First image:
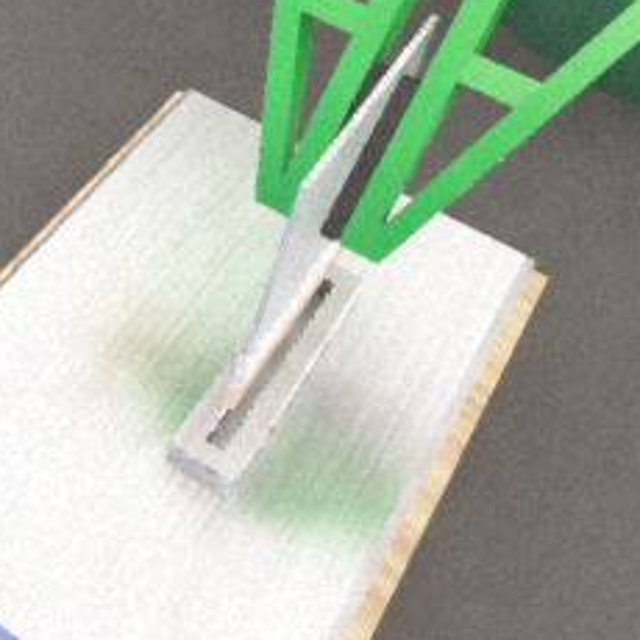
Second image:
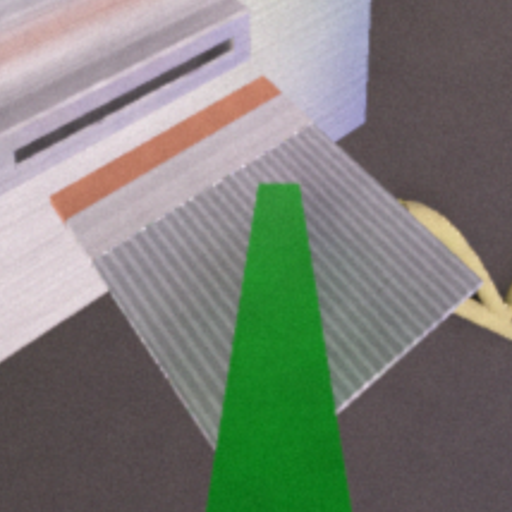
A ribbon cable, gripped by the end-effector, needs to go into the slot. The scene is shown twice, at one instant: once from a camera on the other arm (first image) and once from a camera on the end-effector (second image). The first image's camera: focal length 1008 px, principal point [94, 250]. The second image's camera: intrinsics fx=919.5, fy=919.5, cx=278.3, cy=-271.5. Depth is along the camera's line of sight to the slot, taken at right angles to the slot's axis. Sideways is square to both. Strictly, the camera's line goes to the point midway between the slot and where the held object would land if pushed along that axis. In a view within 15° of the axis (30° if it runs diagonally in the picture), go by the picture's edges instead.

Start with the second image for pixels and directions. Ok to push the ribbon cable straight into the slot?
Yes. It's lined up and straight, so slide it straight in.
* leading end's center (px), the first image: [288, 320]
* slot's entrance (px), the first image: [274, 355]
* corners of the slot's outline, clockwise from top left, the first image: [320, 274], [335, 282], [222, 448], [206, 438]
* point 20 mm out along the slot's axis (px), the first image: [313, 255]
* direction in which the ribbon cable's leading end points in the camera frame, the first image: [-0.07, 0.63, 0.77]
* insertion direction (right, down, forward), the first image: [-0.07, 0.63, 0.77]
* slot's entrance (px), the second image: [133, 97]
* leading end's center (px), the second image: [164, 134]
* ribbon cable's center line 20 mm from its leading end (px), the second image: [266, 251]
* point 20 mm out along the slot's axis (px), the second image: [225, 203]
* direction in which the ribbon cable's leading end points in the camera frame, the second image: [-0.62, -0.29, 0.73]
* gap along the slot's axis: 7.5 mm
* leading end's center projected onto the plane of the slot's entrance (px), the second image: [133, 97]
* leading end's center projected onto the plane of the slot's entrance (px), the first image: [274, 355]

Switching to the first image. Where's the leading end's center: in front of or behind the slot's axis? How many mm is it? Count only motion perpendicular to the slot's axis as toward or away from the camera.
0.0 mm

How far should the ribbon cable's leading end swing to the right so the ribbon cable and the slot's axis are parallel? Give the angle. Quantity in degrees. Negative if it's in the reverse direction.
0.0
